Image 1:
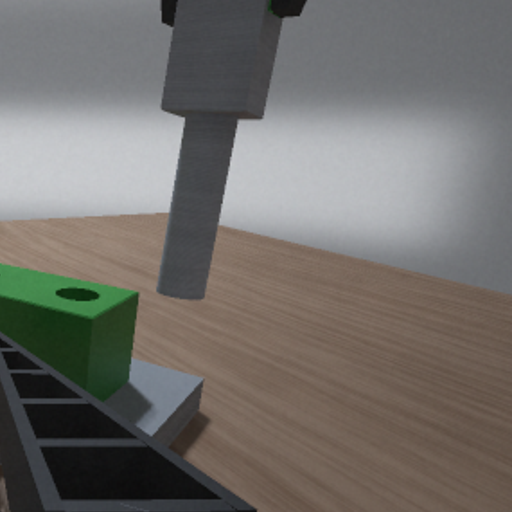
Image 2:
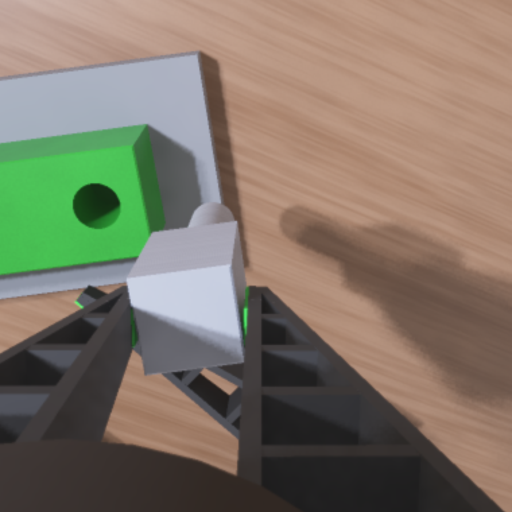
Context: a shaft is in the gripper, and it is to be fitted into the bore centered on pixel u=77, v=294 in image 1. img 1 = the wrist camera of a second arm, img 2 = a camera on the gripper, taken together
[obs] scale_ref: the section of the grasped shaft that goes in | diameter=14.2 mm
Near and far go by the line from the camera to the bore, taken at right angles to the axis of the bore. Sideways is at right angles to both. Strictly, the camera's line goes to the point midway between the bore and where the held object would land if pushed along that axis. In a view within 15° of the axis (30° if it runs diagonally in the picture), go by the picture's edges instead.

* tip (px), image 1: (179, 294)
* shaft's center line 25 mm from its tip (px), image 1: (194, 213)
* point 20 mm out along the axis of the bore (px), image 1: (82, 240)
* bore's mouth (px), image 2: (96, 206)
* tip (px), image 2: (213, 223)
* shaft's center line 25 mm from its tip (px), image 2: (208, 241)
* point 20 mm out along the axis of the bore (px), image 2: (85, 224)
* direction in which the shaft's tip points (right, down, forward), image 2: [-0.04, -0.25, 0.97]
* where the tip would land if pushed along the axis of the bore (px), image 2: (214, 214)
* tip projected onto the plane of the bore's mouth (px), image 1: (175, 324)

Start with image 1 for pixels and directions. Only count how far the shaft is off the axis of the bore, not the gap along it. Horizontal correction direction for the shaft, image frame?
left

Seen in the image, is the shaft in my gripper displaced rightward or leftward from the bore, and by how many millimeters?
Rightward, 33.0 mm

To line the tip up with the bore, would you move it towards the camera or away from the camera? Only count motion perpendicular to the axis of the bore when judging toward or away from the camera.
away

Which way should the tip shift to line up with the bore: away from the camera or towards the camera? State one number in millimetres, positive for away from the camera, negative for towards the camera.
21.9

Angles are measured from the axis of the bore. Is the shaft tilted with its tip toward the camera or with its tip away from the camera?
It's tilted 5° with its tip toward the camera.

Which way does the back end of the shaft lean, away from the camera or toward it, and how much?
Away from the camera, 5 degrees.

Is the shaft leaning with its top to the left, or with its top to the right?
Top to the right

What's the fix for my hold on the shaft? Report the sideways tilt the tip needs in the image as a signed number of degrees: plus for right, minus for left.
2°
